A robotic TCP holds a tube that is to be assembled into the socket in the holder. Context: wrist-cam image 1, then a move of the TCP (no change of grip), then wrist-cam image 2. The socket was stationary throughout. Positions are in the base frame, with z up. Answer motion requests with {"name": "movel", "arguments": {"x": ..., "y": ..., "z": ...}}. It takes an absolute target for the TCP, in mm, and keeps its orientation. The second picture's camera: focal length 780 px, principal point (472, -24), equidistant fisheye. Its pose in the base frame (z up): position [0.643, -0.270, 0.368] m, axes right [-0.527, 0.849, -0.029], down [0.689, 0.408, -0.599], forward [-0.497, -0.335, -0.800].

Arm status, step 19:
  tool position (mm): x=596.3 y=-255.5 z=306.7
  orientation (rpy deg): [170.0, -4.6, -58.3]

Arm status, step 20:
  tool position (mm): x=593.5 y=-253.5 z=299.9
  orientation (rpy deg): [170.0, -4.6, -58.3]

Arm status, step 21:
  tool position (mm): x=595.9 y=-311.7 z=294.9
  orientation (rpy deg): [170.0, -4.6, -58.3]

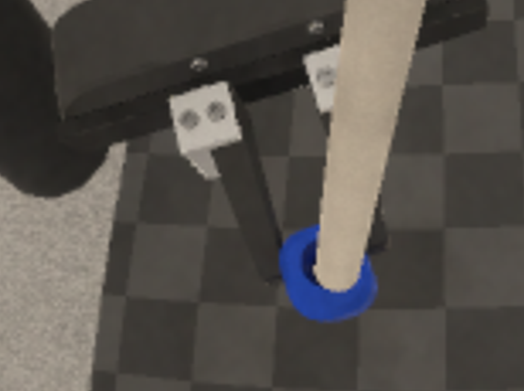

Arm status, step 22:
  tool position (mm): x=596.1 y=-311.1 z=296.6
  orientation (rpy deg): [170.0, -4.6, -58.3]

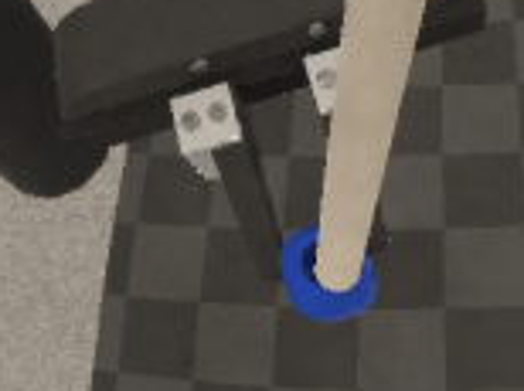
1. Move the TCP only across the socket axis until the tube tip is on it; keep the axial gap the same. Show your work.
Now at x=596.1 y=-311.1 z=296.6
Move by x=-0.2 y=-5.1 z=0.9
x: 596.1 - 0.2 = 595.9
y: -311.1 - 5.1 = -316.2
z: 296.6 + 0.9 = 297.5
So: {"name": "movel", "arguments": {"x": 595.9, "y": -316.2, "z": 297.5}}
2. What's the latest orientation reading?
[170.0, -4.6, -58.3]
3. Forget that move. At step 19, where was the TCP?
x=596.3 y=-255.5 z=306.7
